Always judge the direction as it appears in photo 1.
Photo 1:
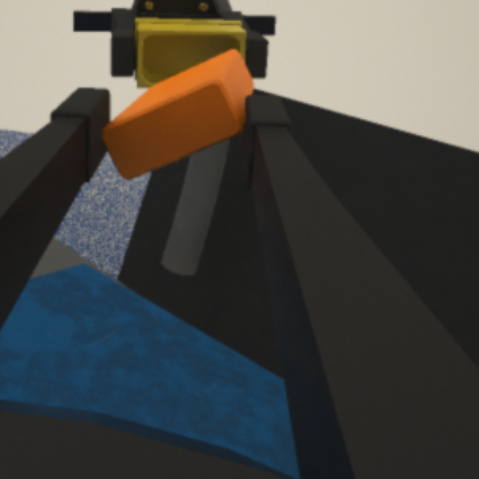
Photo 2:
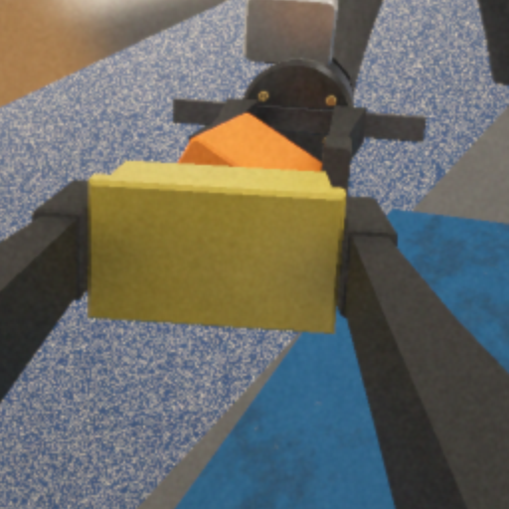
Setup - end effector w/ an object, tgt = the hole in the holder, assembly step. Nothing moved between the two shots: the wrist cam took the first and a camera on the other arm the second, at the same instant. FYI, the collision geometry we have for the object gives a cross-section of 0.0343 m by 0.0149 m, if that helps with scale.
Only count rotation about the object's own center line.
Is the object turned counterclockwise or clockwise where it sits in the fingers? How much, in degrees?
counterclockwise, 28°
